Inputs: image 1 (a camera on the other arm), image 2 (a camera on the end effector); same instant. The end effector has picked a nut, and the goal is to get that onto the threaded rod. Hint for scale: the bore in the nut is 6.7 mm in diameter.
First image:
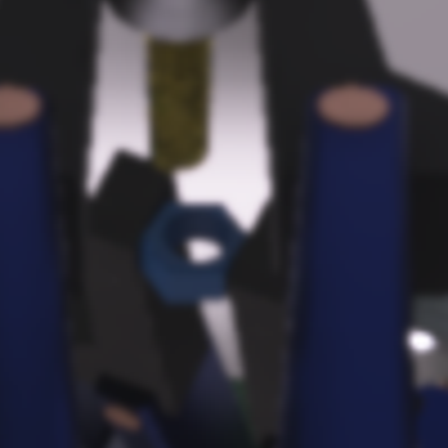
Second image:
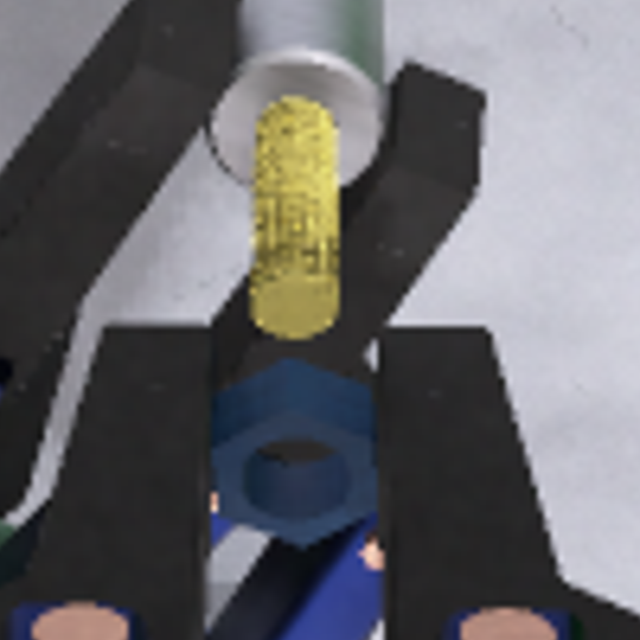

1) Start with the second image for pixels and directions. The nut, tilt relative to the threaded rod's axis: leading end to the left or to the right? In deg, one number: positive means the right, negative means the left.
0
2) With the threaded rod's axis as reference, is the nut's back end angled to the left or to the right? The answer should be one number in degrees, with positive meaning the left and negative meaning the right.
0
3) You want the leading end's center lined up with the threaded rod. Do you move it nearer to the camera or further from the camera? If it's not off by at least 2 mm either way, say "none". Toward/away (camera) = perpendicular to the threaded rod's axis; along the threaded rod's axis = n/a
further
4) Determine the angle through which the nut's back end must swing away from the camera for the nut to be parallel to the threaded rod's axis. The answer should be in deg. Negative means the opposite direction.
0
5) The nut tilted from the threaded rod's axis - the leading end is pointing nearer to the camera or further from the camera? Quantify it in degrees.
0°
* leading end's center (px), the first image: (195, 234)
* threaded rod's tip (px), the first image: (179, 151)
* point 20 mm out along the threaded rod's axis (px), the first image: (179, 286)
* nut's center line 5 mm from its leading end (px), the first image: (195, 266)
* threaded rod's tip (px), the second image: (294, 306)
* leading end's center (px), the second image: (296, 423)
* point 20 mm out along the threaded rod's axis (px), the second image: (292, 512)
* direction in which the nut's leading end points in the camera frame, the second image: [-0.04, -0.52, 0.85]
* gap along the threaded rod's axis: 16.6 mm
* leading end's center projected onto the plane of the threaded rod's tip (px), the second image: (297, 255)
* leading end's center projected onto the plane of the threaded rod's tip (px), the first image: (196, 120)
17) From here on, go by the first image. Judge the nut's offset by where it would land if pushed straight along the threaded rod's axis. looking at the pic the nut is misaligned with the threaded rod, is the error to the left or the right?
to the right
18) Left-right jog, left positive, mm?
1.6 mm
